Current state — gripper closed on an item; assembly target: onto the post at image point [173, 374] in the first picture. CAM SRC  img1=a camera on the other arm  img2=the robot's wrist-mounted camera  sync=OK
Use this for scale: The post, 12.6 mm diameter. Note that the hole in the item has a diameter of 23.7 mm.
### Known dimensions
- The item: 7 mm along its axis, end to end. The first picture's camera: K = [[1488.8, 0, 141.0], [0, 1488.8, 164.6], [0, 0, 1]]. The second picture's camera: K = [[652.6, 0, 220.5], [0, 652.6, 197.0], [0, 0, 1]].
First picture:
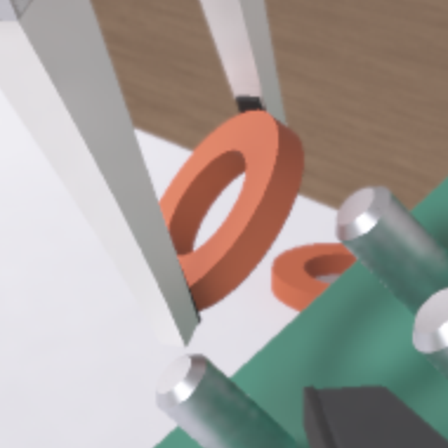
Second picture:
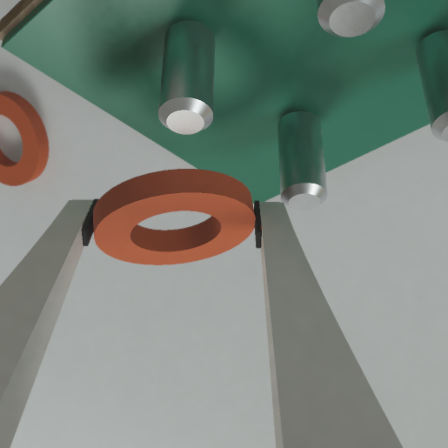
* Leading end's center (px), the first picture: [232, 220]
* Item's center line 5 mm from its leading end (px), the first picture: [212, 207]
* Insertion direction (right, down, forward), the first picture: [0.68, 0.65, 0.33]
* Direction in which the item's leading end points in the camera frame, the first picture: [0.78, 0.52, 0.35]
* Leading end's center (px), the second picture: [173, 209]
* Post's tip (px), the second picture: [304, 202]
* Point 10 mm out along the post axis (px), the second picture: [306, 234]
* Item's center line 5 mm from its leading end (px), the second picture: [175, 226]
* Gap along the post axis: 3.7 mm
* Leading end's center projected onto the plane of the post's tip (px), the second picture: [174, 198]
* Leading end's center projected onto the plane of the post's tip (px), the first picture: [244, 232]

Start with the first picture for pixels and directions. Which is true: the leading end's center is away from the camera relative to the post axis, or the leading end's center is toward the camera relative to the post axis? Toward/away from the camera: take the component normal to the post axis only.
Away

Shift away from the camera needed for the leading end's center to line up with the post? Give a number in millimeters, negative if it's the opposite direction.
-20.0

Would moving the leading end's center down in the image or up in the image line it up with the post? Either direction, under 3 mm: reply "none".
Down

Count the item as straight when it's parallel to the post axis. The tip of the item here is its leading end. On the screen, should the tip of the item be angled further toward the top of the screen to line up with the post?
No

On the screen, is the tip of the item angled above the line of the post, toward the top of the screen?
Yes

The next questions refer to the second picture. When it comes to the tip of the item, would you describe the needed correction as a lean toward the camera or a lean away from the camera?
Away

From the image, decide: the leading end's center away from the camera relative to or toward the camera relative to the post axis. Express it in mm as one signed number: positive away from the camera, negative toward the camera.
-2.2

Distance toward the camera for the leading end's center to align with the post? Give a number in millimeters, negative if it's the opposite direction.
-2.2

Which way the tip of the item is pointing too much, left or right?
It points too much to the left.
